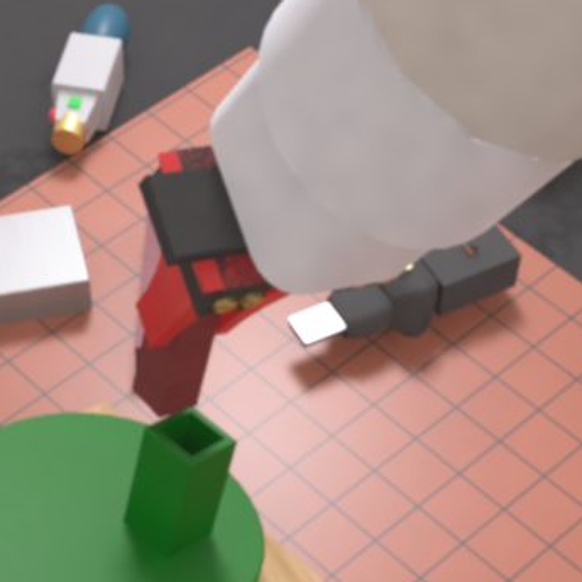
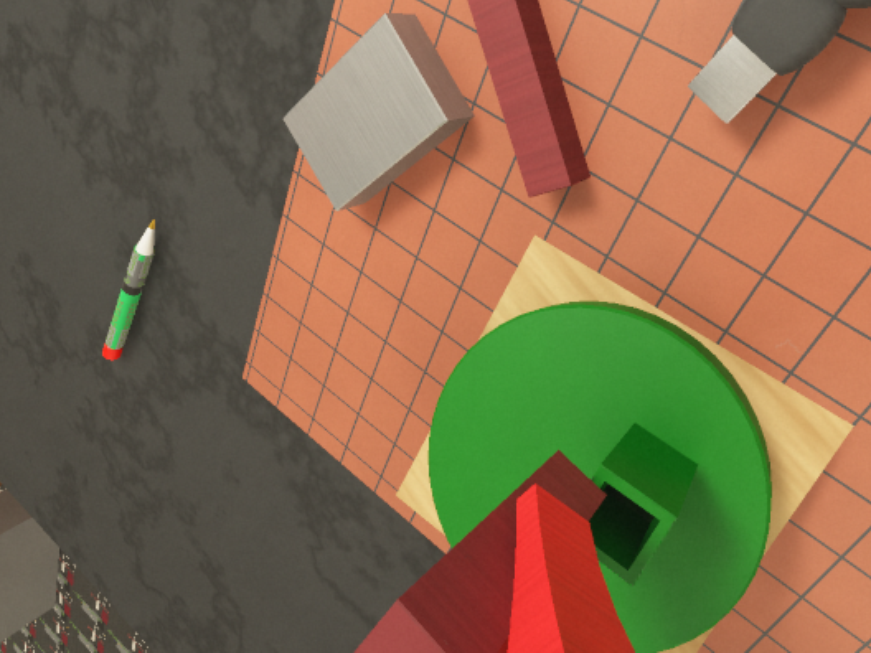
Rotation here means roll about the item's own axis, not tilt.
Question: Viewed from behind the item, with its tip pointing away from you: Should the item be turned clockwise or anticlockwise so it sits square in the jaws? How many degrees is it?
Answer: clockwise, 7 deg

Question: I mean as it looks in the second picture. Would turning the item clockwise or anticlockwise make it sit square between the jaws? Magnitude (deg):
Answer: clockwise, 7 deg

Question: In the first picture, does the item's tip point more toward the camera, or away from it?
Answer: away

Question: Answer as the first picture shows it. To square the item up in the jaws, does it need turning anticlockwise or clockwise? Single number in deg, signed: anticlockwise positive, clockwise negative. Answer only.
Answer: -7
